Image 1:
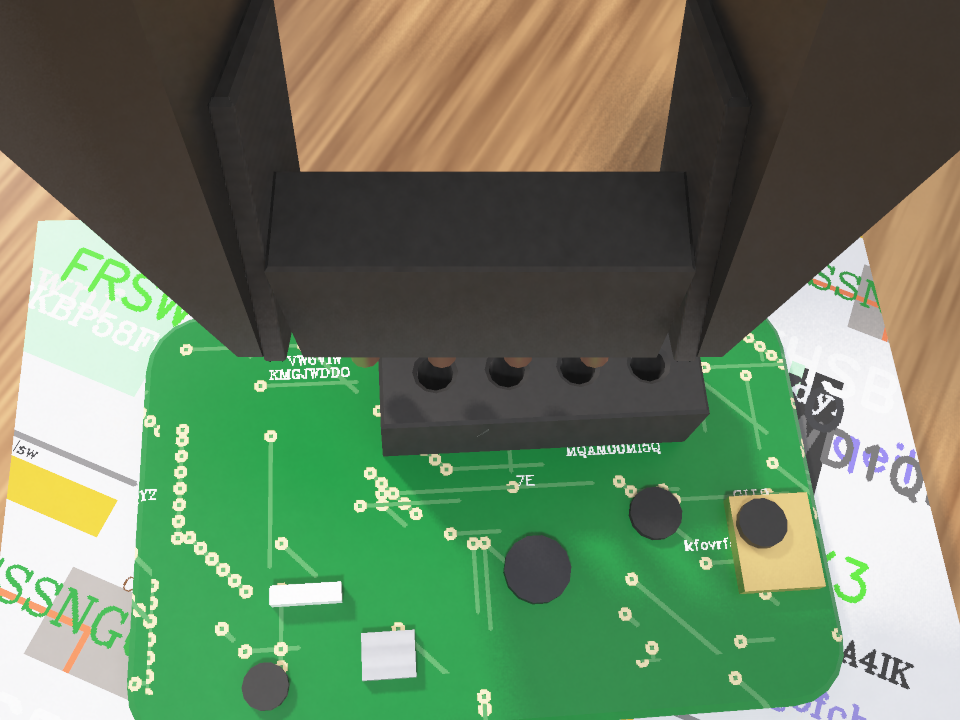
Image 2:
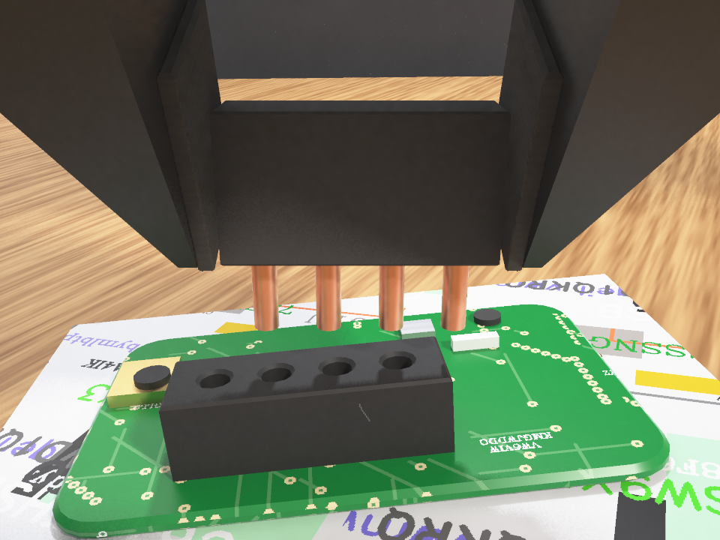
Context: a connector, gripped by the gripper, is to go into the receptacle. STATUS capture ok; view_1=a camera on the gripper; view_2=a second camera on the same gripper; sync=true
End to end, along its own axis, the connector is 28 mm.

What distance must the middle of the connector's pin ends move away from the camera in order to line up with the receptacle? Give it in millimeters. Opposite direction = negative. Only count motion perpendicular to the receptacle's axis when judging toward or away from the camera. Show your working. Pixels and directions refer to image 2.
Image 2: leading end at (359, 325), receptacle at (306, 369)
Image 1: leading end at (480, 353), receptacle at (543, 367)
Let g be the gap along the axis, d the offset away from image 2's camera, and s the offset to the right in image 2
s ≈ 7.5 mm
In image 2 it looks 4.7 mm out along the axis: 0.88 g + 0.48 d - 0.02 s = 4.7
In image 1 it looks -0.9 mm out along the axis: 0.39 g - 0.84 d - 0.38 s = -0.9
Solving: g = 5.4 mm, d = 0.2 mm
Final answer: -0.2
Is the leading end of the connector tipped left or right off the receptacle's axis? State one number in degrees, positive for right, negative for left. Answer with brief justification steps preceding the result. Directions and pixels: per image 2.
Leading end at (359, 325)
20 mm back along its center line: (359, 173)
If it were straight, that would be at (347, 174)
The difference has a component of 12.3 px right
At about 8.4 px/mm, that's 12.3 / 8.4 = 1.5 mm
Its tail end leans asin(1.5 / 20) = 4° that way, so its leading end points left
Final answer: -4
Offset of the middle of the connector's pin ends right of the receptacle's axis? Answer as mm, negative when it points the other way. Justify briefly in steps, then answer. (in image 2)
Leading end at (359, 325), receptacle at (306, 369)
Gap along the axis ≈ 5.4 mm
Pushed straight in, it lands at (362, 362)
Its miss has a component of 56.8 px right
Scale that way ≈ 7.62 px/mm
Offset = 56.8 / 7.62 = 7.5 mm
Final answer: 7.5
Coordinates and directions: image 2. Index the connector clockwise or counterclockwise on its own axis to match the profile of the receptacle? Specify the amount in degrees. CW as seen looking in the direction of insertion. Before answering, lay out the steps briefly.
Across its leading end, its midline runs from (256, 325) to (463, 325)
Matched to the receptacle, that would run from (255, 329) to (462, 322)
So it's rolled about 4° clockwise
Final answer: Counterclockwise, 4°
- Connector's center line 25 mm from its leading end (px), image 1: (480, 237)
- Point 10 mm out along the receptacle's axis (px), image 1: (556, 331)
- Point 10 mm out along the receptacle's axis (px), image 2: (298, 299)
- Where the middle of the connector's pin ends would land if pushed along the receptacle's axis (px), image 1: (476, 372)
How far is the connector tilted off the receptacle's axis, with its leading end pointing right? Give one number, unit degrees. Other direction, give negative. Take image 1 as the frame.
4
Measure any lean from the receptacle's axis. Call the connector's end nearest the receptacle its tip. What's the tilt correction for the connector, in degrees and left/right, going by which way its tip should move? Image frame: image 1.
4° left
